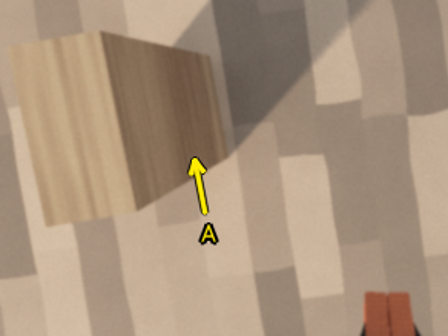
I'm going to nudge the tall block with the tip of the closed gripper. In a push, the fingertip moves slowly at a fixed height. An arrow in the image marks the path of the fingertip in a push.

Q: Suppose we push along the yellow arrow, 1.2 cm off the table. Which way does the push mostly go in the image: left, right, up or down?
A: up

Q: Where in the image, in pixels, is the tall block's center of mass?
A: (149, 118)

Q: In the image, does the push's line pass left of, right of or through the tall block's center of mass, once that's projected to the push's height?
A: Through it

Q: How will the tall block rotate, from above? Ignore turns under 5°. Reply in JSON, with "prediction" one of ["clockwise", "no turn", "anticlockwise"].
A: {"prediction": "no turn"}
